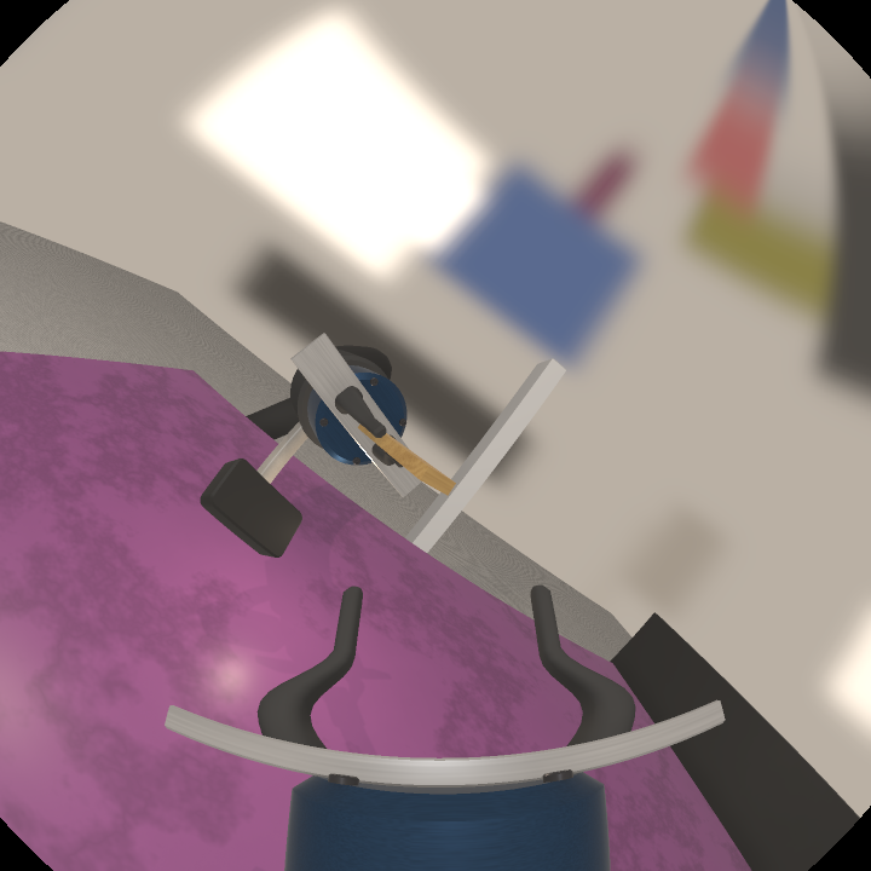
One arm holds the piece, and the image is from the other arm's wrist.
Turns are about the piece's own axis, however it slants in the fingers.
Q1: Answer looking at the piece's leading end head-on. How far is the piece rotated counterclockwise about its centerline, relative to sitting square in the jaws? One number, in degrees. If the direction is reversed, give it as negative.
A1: 18.4

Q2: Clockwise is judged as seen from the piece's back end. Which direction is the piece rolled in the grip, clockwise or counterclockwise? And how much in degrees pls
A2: Clockwise, 18.4 degrees

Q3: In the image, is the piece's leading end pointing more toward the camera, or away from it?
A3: Toward

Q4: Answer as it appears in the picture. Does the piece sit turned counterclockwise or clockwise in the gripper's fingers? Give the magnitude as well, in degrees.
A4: Counterclockwise, 18.4 degrees
